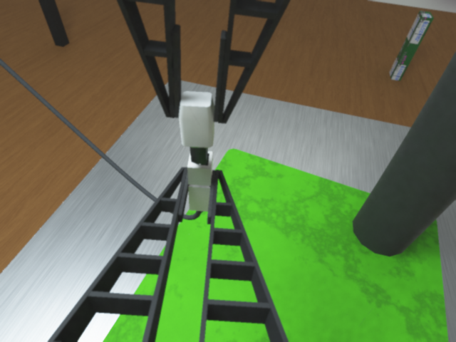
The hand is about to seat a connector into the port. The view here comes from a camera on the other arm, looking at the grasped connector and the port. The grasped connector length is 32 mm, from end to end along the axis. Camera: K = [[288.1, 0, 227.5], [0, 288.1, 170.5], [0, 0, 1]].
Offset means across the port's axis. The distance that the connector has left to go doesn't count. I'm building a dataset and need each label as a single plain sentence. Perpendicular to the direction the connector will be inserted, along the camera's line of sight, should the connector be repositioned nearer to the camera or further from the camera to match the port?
It should be repositioned further from the camera.
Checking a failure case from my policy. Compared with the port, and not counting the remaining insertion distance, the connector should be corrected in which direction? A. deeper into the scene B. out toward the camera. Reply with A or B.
A
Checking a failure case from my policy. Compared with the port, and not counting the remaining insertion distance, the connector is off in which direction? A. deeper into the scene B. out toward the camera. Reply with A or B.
B
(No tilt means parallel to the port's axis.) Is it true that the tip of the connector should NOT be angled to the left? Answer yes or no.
no
